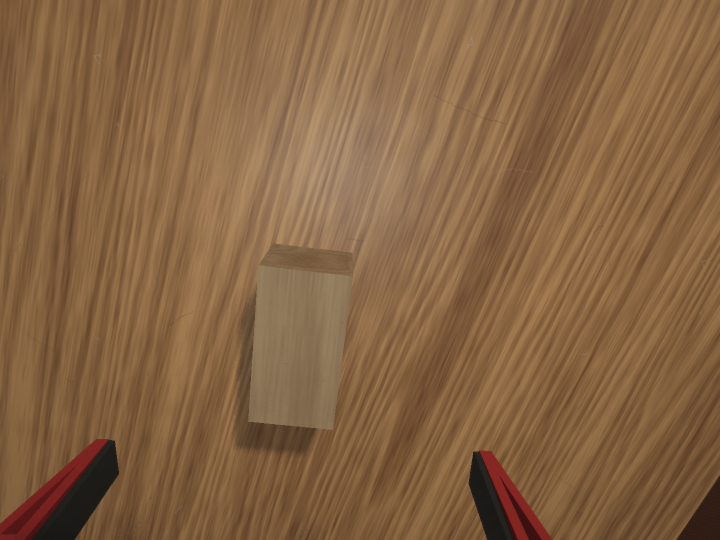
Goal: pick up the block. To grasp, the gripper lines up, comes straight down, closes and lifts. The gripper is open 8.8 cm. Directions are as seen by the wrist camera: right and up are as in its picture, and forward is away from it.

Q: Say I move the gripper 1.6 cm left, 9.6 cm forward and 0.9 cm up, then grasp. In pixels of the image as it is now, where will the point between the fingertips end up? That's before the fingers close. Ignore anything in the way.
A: (291, 353)

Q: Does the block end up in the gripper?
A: No.
